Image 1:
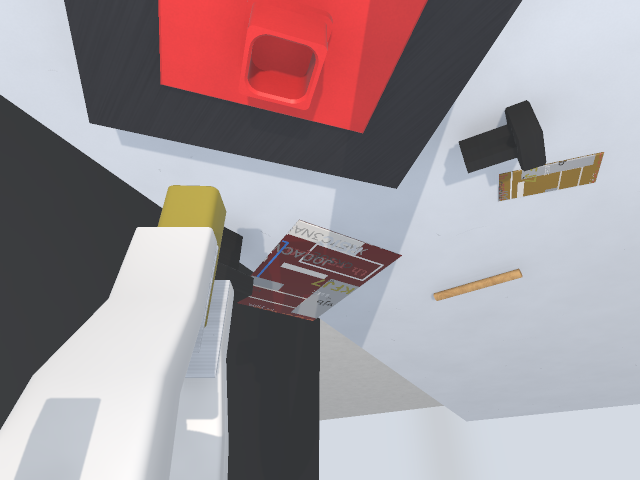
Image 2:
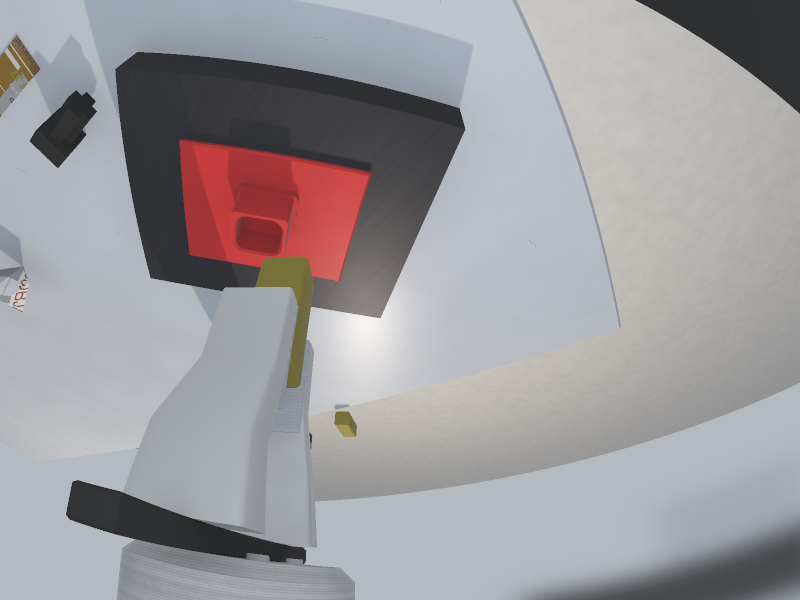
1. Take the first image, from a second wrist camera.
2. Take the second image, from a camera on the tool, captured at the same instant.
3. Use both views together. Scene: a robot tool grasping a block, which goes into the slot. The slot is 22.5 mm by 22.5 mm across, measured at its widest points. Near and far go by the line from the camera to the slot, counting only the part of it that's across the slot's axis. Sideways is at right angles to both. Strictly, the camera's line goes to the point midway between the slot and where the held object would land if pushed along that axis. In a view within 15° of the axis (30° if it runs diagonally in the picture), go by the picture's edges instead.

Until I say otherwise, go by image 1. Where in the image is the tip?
[198, 199]
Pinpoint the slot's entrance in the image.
[280, 71]
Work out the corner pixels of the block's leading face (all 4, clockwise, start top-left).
[168, 184], [216, 186], [226, 213], [182, 211]
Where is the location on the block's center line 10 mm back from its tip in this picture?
[193, 224]
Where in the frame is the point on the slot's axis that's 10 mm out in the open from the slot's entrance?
[279, 88]
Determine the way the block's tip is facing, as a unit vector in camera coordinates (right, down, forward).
[0.03, -0.87, 0.49]
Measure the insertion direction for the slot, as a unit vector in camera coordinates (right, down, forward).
[0.01, -0.82, 0.57]
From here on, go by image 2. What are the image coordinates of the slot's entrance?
[257, 237]
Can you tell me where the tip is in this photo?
[288, 273]
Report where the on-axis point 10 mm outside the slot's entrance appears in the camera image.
[253, 252]
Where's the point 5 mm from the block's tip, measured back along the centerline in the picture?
[286, 283]
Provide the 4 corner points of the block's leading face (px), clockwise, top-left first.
[263, 258], [306, 256], [313, 288], [272, 289]
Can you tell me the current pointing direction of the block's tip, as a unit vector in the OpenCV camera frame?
[-0.03, -0.73, 0.68]
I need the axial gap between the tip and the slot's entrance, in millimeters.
42.6 mm
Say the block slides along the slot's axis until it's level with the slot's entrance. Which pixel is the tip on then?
[306, 199]
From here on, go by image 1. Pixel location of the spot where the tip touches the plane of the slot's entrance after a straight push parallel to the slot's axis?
[217, 119]
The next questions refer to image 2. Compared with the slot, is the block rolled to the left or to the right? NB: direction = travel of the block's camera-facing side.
Left
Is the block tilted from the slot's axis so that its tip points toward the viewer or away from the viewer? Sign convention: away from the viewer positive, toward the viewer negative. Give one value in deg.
5
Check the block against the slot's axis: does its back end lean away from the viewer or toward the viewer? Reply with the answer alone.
Toward
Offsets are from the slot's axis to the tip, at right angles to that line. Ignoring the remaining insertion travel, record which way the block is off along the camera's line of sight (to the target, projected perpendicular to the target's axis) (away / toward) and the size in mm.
Toward, 30.5 mm
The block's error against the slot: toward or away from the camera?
Toward
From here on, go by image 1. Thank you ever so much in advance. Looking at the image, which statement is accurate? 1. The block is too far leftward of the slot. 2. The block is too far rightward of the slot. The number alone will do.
1
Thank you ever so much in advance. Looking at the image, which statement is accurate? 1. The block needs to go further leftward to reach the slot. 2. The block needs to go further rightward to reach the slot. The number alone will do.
2
